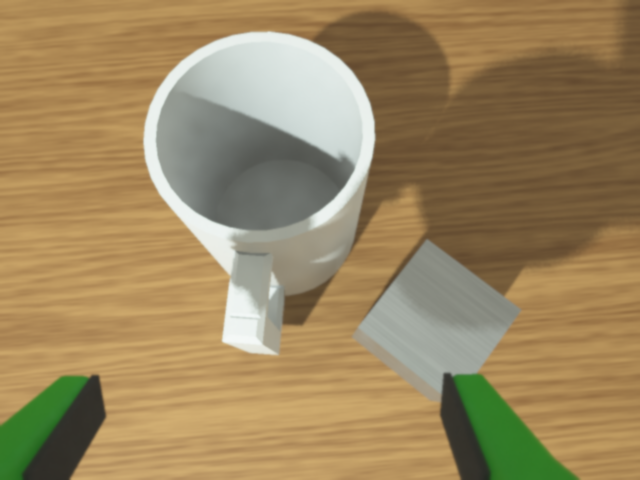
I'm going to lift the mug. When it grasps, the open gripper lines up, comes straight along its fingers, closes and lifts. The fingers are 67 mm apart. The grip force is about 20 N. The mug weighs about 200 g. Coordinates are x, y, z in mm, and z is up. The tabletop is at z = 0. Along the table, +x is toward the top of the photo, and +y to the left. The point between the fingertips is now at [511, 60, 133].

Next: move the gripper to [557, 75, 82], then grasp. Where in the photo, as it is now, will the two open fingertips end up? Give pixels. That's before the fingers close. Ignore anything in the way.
[134, 239] and [347, 238]

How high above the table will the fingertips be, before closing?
82 mm

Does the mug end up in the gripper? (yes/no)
yes
